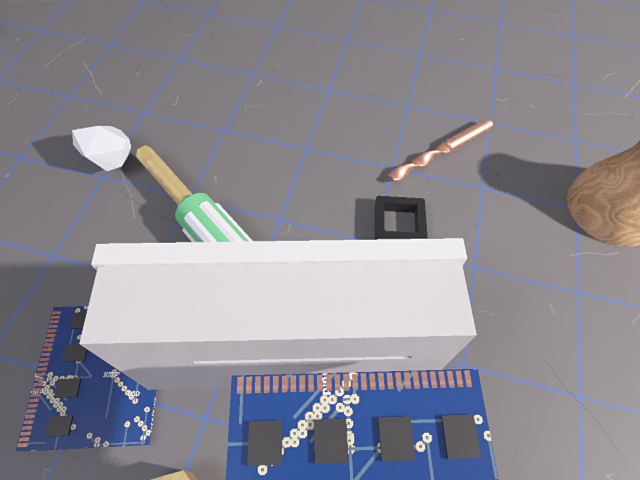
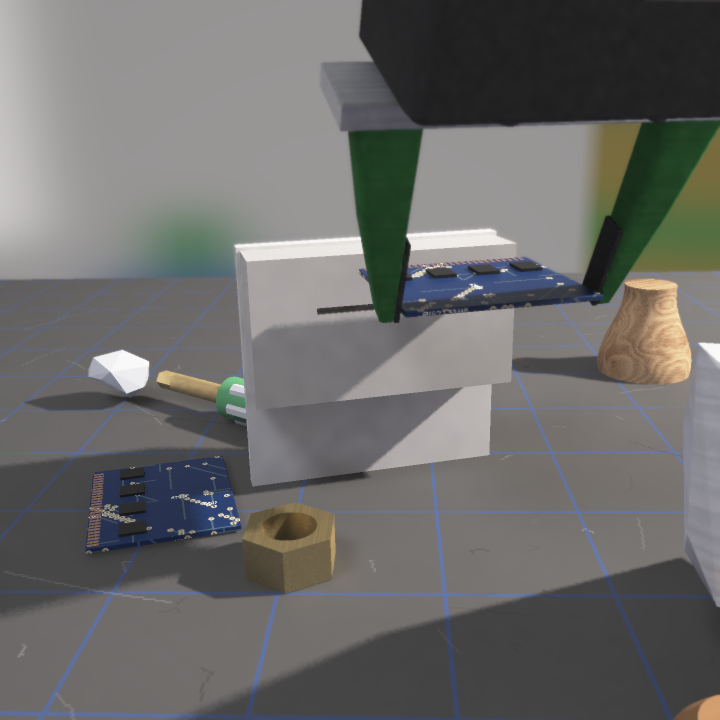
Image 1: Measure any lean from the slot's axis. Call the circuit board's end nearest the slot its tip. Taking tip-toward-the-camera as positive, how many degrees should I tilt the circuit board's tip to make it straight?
-2 degrees
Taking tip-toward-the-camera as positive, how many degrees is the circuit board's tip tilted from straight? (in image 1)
2 degrees
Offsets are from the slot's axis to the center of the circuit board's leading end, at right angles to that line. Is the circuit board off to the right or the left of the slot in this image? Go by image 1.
The right
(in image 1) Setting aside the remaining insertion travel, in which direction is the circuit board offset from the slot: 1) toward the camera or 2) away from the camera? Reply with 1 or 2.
1
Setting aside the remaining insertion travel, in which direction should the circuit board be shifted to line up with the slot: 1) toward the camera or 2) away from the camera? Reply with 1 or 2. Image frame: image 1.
2
